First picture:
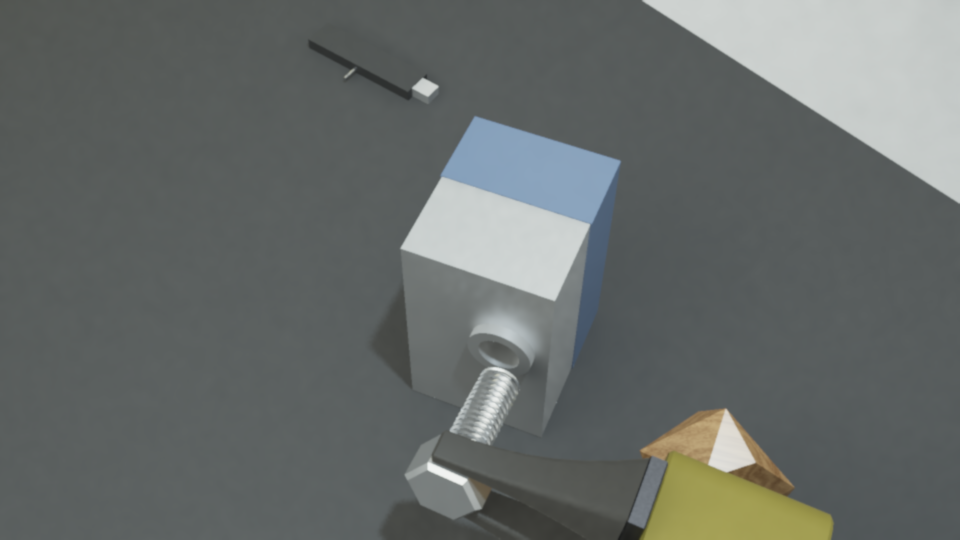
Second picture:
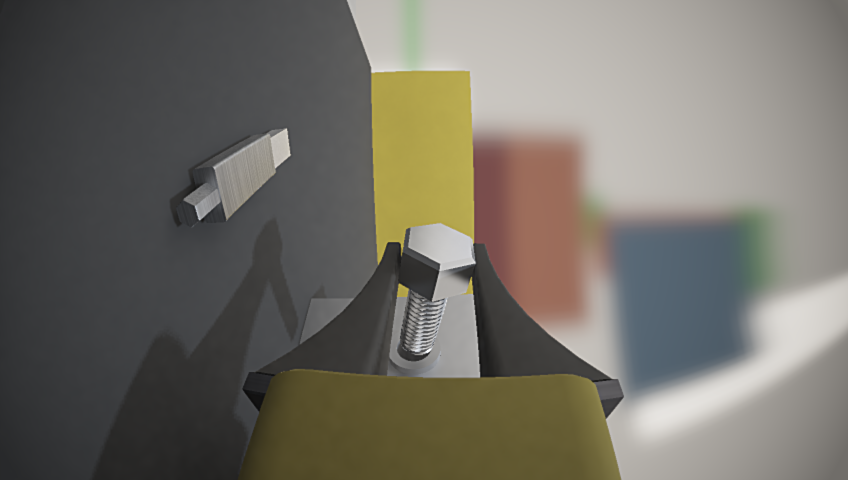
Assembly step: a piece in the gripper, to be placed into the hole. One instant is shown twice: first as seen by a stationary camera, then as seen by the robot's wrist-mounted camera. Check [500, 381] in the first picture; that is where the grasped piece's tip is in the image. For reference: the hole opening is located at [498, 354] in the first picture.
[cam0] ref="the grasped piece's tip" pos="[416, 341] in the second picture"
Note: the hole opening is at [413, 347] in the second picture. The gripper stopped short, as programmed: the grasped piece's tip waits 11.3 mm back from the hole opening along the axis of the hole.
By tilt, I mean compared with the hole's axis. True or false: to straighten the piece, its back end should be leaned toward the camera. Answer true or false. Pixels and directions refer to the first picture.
false
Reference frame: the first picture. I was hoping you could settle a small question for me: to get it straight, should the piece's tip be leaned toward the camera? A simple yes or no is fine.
Yes
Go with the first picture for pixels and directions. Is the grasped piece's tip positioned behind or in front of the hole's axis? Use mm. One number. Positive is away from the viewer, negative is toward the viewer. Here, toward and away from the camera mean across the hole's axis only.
-3
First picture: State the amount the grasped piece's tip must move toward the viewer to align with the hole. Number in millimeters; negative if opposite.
-3
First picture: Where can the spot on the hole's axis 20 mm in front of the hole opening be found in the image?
[478, 397]
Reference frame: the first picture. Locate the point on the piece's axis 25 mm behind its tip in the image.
[475, 430]
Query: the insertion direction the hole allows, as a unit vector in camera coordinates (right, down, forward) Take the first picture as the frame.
[0.39, -0.74, 0.55]
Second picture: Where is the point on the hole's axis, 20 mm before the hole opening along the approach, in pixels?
[412, 320]
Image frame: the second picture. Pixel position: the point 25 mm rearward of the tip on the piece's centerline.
[425, 303]
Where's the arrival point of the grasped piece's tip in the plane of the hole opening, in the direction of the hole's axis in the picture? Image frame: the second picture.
[417, 356]
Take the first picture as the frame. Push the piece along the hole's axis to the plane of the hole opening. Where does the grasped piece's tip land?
[512, 357]
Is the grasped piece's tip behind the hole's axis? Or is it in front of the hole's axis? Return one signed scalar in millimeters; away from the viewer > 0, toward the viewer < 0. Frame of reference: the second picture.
-5
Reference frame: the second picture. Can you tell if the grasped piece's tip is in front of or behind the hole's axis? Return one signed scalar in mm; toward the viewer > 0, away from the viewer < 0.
5
